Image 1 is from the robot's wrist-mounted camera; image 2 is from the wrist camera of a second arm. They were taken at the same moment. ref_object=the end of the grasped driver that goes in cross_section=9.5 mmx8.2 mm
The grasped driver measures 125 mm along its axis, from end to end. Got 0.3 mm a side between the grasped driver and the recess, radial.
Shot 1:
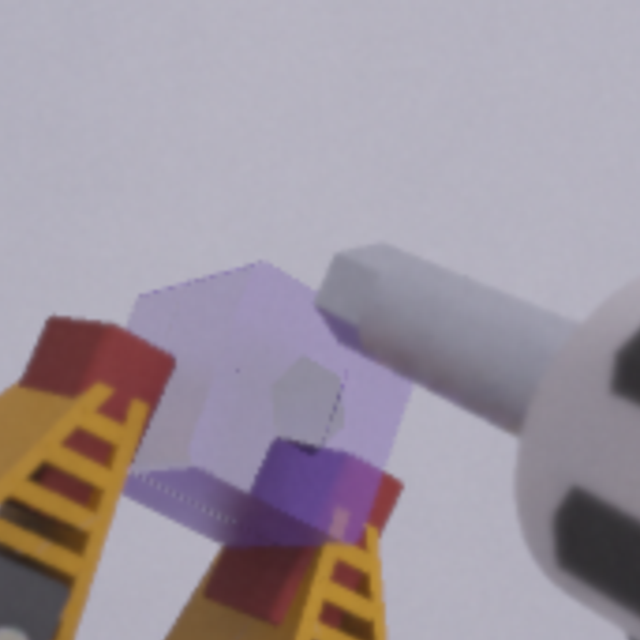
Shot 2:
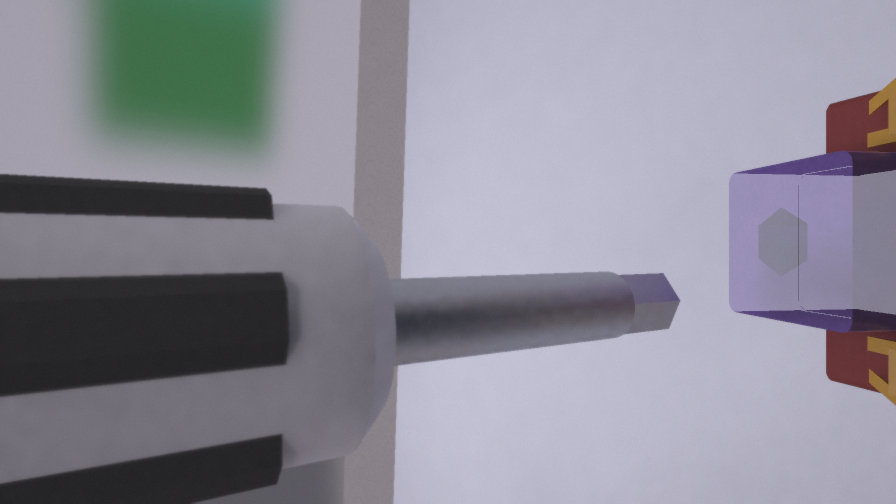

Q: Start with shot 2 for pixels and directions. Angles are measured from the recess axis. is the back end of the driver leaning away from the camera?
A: no
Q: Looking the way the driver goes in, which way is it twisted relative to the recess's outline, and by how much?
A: Clockwise, 23°
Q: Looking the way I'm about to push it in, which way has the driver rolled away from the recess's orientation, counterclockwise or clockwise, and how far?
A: Clockwise, 23°.
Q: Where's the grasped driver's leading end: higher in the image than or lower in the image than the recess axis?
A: Lower
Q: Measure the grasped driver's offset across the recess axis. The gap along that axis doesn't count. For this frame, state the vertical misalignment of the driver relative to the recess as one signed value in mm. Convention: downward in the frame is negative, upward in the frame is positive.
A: -8.6 mm
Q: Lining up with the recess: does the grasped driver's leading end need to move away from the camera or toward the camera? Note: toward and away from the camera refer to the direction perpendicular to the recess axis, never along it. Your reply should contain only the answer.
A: Toward
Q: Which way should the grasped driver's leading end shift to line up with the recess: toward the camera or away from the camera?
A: Toward
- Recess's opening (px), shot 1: [308, 406]
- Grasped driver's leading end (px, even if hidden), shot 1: [357, 291]
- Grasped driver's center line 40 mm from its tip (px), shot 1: [599, 405]
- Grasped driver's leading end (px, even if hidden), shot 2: [655, 300]
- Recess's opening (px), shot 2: [781, 242]
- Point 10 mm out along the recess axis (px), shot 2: [718, 242]
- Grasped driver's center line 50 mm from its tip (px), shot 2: [328, 326]
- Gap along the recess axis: 16.2 mm
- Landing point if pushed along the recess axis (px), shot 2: [751, 299]
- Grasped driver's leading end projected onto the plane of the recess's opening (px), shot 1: [259, 314]
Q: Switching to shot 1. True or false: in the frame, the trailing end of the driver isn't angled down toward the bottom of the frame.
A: False
